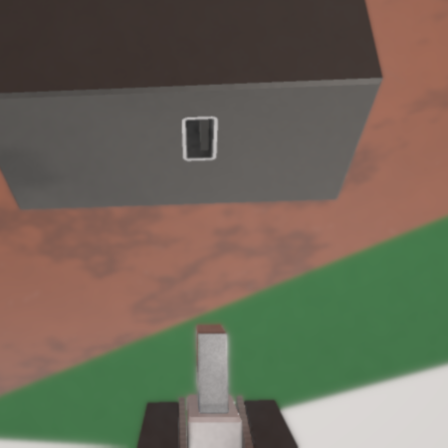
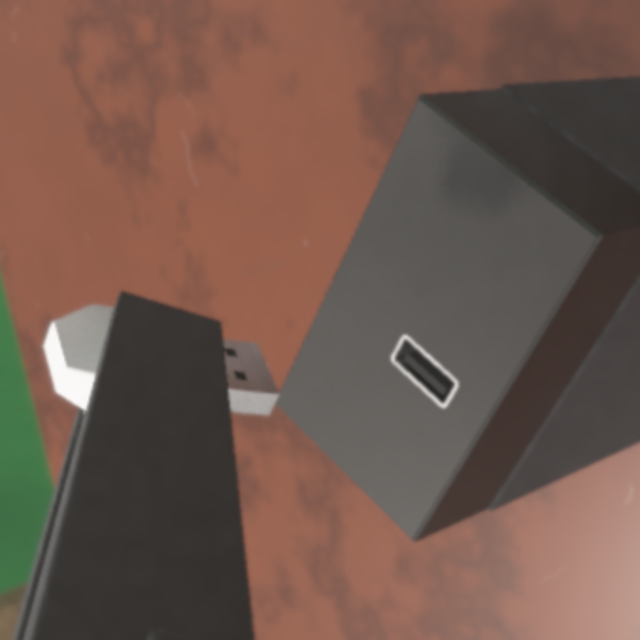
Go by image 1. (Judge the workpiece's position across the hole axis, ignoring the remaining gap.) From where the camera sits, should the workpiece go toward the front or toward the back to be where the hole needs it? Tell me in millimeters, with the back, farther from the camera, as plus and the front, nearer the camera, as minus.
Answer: -8 mm

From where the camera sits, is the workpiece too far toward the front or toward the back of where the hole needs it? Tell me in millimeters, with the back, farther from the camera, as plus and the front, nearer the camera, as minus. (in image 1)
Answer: +8 mm

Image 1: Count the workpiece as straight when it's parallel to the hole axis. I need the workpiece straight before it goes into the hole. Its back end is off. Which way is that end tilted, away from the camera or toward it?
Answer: Away from the camera.

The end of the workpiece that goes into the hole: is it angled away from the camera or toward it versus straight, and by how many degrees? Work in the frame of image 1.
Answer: Toward the camera, 24.2°

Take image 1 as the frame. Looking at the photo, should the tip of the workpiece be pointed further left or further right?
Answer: It should be pointed further left.

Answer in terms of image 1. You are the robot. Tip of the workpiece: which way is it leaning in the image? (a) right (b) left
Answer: a

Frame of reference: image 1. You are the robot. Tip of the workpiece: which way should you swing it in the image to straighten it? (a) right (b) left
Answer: b
